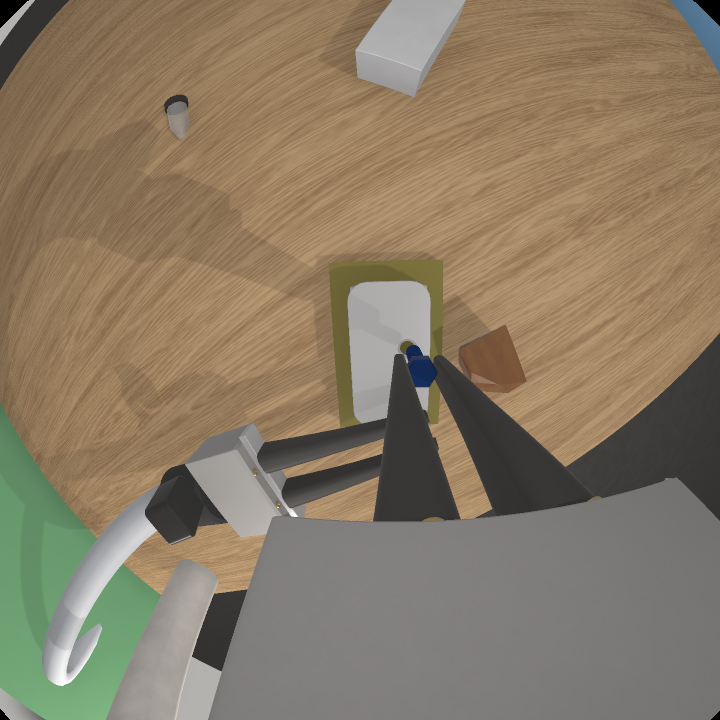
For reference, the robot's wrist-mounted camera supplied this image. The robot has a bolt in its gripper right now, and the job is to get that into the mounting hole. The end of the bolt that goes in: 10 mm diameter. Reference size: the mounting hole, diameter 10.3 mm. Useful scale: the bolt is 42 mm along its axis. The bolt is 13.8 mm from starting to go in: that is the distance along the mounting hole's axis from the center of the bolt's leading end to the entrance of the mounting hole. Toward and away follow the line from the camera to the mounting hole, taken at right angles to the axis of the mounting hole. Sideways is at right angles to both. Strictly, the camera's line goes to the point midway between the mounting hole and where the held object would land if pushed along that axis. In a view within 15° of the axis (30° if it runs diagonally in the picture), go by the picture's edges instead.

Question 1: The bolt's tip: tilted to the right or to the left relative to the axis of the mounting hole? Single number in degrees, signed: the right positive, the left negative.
1
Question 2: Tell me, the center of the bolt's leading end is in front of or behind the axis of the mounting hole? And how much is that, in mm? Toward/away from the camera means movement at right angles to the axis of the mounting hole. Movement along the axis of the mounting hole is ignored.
In front, 0.8 mm
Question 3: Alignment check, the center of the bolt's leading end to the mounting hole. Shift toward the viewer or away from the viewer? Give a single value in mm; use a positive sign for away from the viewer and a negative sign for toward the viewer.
0.8
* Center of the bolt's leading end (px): (413, 351)
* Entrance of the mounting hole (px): (407, 348)
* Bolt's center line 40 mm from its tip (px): (421, 373)
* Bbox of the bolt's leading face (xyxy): [405, 344, 420, 358]
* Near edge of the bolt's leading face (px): (410, 345)
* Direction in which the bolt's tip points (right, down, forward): [0.05, -0.33, 0.94]
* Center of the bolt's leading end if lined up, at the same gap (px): (410, 354)
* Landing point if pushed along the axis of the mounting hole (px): (410, 346)
